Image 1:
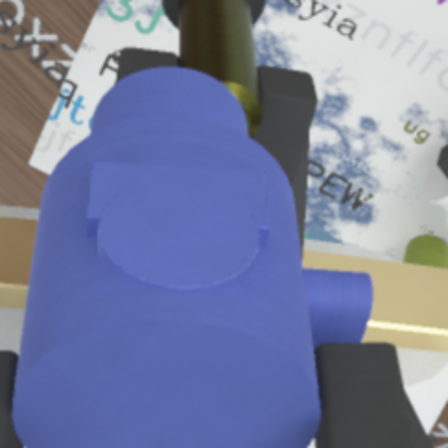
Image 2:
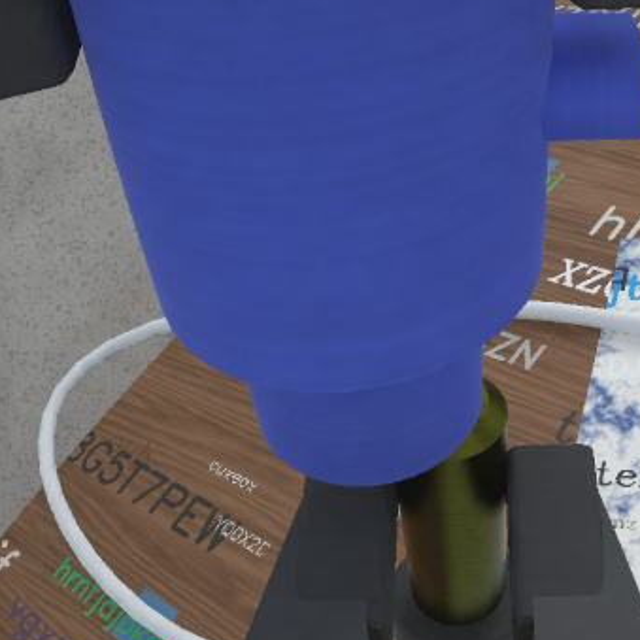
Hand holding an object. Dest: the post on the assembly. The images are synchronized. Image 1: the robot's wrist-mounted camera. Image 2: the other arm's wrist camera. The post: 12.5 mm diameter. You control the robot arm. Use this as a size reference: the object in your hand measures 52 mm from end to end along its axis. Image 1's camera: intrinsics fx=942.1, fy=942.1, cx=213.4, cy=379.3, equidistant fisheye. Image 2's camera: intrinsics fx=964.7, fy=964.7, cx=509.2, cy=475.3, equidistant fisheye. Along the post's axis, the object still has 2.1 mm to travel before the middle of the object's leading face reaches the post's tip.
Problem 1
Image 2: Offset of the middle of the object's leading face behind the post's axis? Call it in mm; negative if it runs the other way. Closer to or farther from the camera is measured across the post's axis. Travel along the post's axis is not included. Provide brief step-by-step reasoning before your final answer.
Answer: Image 2: leading end at [369, 396], post at [446, 400]
Image 1: leading end at [168, 131], post at [221, 123]
Let g be the gap along the axis, d the offset away from image 2's camera, and s the offset to the right in image 2
s ≈ -7.7 mm
In image 2 it looks 0.9 mm out along the axis: 0.66 g + 0.75 d + 0.04 s = 0.9
In image 1 it looks 0.6 mm out along the axis: 0.59 g - 0.8 d + 0.1 s = 0.6
Solving: g = 2.1 mm, d = -0.2 mm
=> -0.2
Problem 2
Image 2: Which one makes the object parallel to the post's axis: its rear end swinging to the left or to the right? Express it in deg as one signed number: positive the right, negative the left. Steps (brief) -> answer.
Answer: Leading end at [369, 396]
30 mm back along its center line: [334, 144]
If it were straight, that would be at [334, 144]
The difference has a component of 0.0 px to the left
At about 12.75 px/mm, that's 0.0 / 12.75 = 0.0 mm
Its rear end leans asin(0.0 / 30) = 0° that way
=> 0
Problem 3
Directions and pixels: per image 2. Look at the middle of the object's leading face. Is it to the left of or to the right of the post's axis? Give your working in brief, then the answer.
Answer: Leading end at [369, 396], post at [446, 400]
Gap along the axis ≈ 2.1 mm
Pushed straight on, it lands at [371, 410]
Its miss has a component of 75.8 px to the left
Scale that way ≈ 9.81 px/mm
Offset = 75.8 / 9.81 = 7.7 mm
=> left
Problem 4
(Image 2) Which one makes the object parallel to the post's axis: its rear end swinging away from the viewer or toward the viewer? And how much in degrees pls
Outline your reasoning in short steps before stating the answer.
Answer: Leading end at [369, 396]
30 mm back along its center line: [334, 144]
If it were straight, that would be at [334, 144]
The difference has a component of 0.0 px away from the viewer
At about 6.86 px/mm, that's 0.0 / 6.86 = 0.0 mm
Its rear end leans asin(0.0 / 30) = 0° that way
=> 0°
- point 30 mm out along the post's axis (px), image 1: [229, 265]
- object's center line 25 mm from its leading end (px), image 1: [167, 248]
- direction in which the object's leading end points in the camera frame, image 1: [-0.03, -0.78, 0.62]
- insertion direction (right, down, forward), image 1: [-0.03, -0.78, 0.62]
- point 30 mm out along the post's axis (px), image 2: [433, 155]
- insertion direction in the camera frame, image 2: [-0.01, 0.60, 0.80]
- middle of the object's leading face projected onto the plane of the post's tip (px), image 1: [168, 122]
